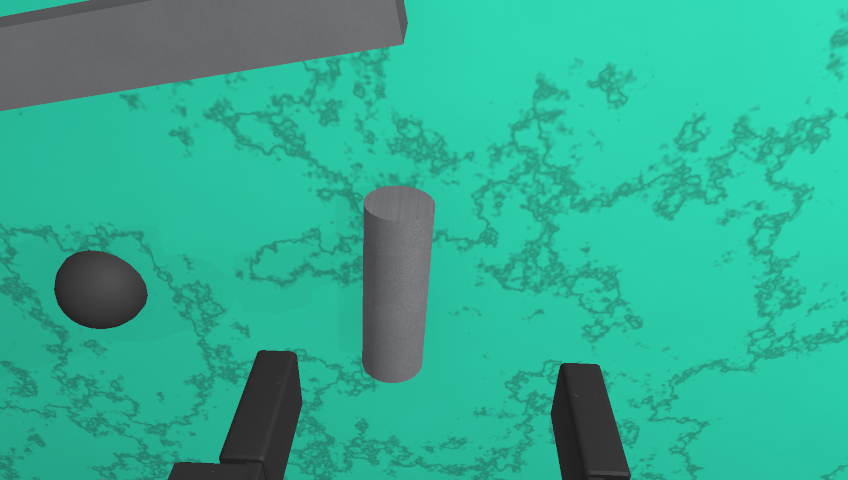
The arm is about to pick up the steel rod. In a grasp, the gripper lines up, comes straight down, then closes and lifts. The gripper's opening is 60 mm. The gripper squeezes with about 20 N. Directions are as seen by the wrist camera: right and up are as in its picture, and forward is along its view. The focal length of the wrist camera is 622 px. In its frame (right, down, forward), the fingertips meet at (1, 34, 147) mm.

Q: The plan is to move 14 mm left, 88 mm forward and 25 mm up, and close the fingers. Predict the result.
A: It's held firmly, and lifts cleanly.
